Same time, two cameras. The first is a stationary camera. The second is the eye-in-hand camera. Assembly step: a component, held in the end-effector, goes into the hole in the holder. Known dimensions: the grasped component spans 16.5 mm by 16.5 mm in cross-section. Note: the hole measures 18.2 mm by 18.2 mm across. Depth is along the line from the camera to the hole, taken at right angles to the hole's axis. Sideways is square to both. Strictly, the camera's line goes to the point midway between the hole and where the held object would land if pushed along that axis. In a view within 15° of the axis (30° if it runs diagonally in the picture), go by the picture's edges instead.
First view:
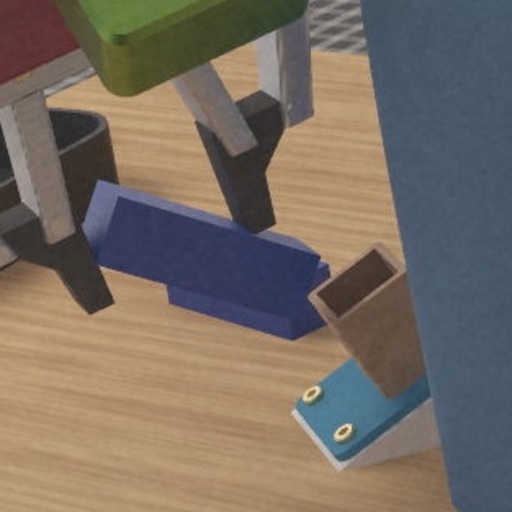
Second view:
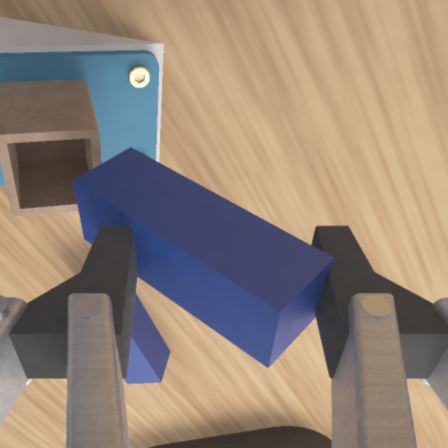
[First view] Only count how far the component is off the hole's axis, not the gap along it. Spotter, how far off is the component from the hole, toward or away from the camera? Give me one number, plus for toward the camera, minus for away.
+2 mm
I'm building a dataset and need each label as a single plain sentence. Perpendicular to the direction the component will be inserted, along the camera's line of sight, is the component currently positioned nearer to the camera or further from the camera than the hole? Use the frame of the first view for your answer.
It is positioned nearer to the camera.
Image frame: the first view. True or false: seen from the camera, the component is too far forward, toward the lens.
True
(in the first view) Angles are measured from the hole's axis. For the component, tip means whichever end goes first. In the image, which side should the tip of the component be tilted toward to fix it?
Left
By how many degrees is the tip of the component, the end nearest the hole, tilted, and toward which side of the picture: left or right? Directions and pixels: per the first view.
34.0° to the right
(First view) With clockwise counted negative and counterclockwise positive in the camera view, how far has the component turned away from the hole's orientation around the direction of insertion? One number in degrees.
+4.5°
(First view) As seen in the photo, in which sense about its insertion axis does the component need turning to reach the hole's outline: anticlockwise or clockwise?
clockwise
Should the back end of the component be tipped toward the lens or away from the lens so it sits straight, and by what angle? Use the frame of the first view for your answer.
Away from the lens, 4.2°
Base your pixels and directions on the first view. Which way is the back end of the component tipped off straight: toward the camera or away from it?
The back end is tipped toward the camera.
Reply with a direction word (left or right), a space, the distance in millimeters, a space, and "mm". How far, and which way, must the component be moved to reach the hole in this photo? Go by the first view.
right 11 mm
